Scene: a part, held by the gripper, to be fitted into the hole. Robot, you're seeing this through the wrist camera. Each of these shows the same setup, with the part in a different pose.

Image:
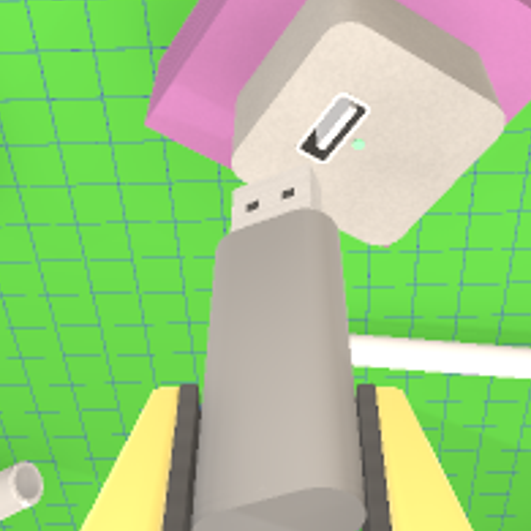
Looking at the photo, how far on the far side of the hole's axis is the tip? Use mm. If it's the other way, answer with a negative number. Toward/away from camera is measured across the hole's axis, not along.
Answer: -3.9

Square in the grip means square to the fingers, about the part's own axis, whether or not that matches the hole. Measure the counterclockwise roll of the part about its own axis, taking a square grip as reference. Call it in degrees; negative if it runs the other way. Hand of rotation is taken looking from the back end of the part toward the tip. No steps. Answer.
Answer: 24

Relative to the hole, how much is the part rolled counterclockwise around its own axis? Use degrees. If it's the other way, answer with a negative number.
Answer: -33

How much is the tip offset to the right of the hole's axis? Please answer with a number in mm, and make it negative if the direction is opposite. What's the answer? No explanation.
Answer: -9.0

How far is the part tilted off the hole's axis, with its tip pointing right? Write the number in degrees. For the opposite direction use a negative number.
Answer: 0
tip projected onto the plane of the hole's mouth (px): [276, 112]

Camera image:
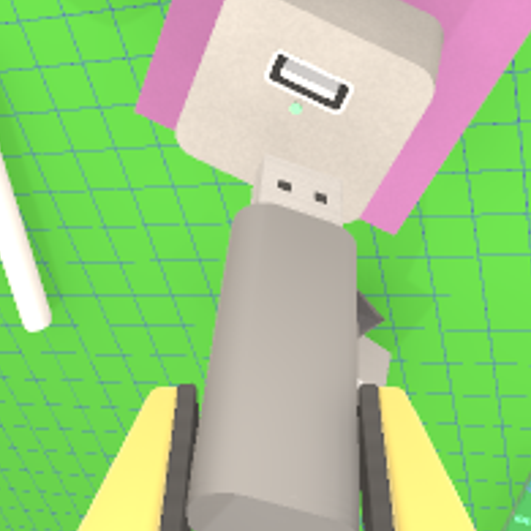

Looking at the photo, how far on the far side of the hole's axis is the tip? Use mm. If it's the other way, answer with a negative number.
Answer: 2.9

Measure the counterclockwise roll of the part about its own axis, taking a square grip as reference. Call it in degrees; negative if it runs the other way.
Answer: -21

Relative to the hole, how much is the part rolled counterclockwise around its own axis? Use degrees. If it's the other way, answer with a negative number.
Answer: 0

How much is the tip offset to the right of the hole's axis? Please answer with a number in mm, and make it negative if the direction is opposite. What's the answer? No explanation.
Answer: 4.1

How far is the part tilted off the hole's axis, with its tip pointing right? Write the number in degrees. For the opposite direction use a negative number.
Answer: -11
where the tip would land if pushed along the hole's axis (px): [326, 106]

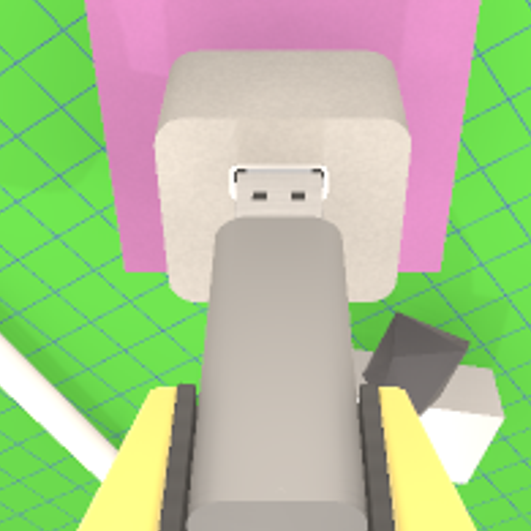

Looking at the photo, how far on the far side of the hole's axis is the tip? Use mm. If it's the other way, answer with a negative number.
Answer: 0.0

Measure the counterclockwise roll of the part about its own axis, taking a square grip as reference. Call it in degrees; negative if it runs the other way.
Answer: 0

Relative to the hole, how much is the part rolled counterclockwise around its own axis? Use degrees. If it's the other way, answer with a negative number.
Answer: 0

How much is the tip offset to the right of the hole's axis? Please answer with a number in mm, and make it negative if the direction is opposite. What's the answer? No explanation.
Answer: 0.0

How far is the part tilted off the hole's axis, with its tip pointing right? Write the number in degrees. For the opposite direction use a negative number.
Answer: 0
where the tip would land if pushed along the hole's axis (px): [279, 183]
